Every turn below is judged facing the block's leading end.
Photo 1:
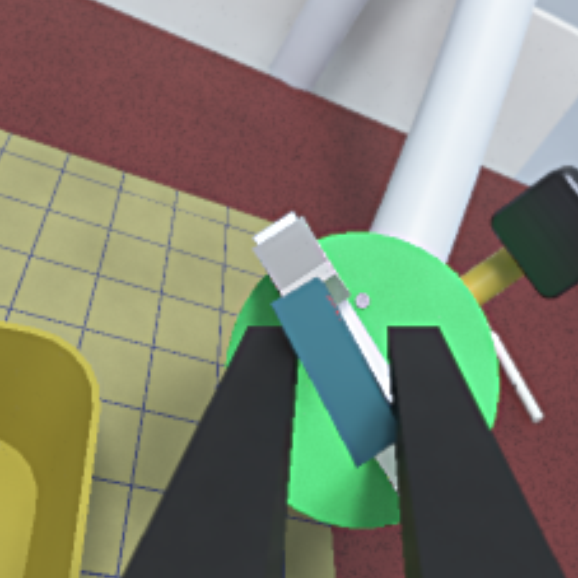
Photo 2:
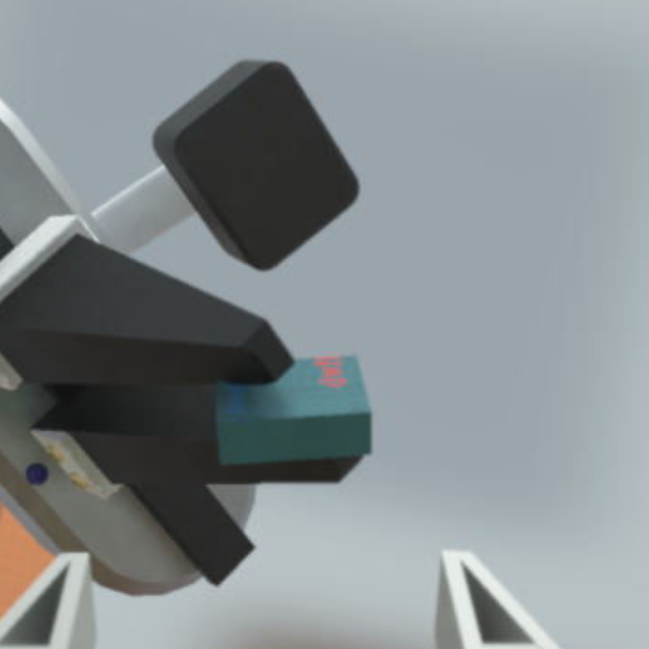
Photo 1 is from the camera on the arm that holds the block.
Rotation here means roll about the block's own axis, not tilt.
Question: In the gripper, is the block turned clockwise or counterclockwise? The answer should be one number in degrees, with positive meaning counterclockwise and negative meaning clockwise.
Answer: -30.1
